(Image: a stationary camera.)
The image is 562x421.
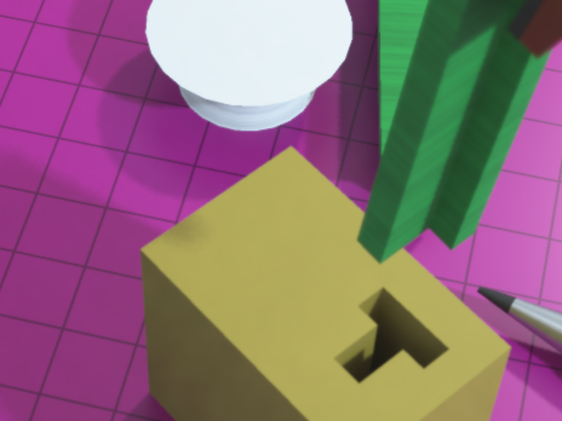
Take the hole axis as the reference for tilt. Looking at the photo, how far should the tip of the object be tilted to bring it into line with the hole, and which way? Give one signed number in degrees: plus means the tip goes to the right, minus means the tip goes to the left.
5°

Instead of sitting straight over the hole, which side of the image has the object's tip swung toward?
Left

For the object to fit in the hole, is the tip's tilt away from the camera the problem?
Yes

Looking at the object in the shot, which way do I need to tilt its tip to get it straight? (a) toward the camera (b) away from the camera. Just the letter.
a

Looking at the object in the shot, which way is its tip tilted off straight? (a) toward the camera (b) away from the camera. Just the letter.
b
